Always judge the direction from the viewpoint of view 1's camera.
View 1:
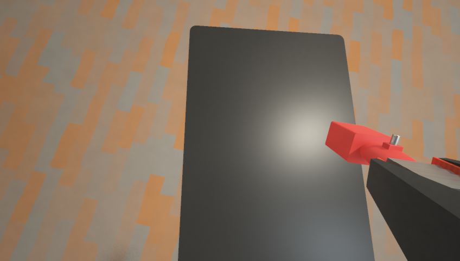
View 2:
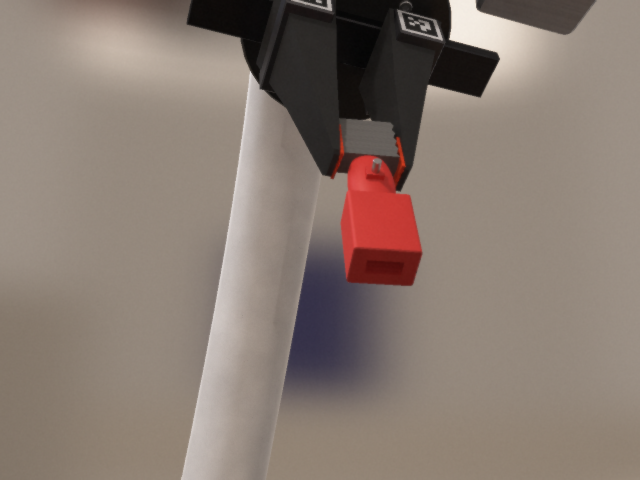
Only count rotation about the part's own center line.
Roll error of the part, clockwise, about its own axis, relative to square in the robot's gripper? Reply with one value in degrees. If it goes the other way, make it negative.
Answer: 9
